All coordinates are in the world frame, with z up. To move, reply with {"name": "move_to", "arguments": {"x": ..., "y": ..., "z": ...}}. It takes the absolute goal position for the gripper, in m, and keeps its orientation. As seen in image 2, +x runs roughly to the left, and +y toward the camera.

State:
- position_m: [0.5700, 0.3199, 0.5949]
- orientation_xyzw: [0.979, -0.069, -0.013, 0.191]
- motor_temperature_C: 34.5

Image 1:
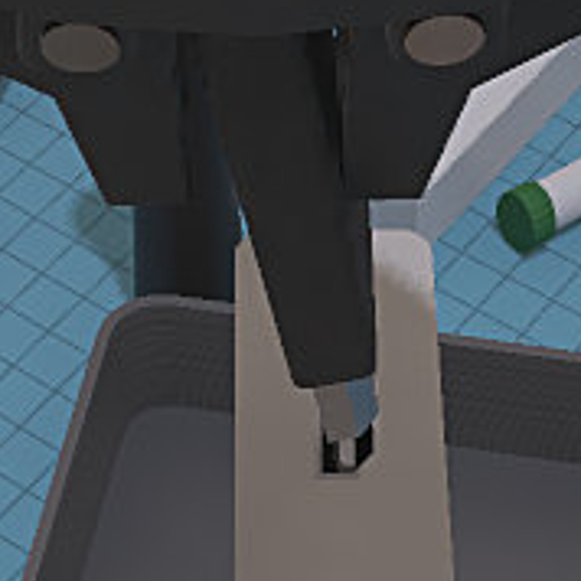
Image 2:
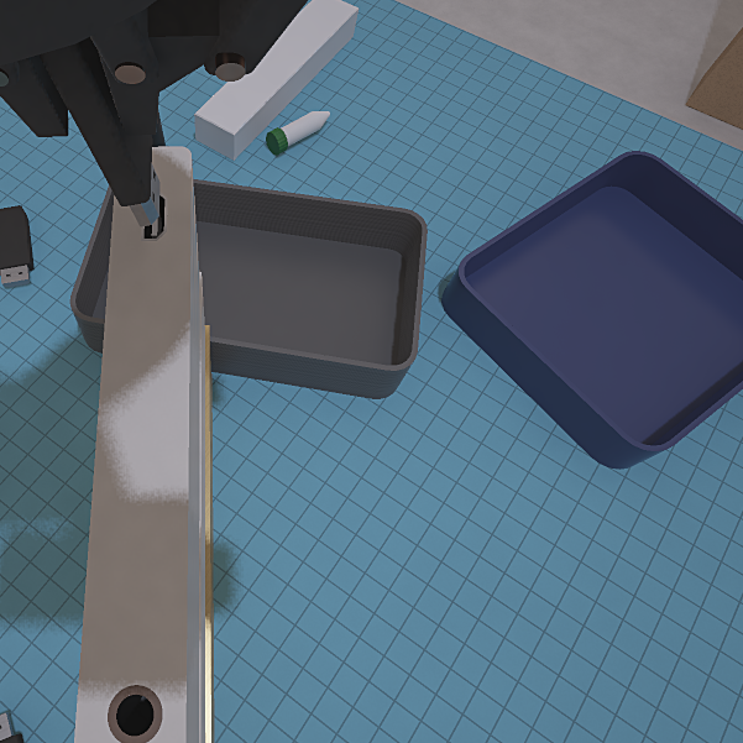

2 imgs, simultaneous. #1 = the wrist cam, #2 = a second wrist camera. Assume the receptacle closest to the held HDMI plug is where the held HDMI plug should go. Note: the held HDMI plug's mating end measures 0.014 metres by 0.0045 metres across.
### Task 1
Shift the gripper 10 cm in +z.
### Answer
{"name": "move_to", "arguments": {"x": 0.5700, "y": 0.3199, "z": 0.6949}}
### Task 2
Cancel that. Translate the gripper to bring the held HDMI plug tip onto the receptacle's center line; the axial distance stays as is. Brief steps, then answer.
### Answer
Now at [0.5700, 0.3199, 0.5949]
Move by [-0.0004, -0.0031, 0.0000]
x: 0.5700 - 0.0004 = 0.5696
y: 0.3199 - 0.0031 = 0.3168
z: 0.5949 + 0.0000 = 0.5949
Answer: {"name": "move_to", "arguments": {"x": 0.5696, "y": 0.3168, "z": 0.5949}}
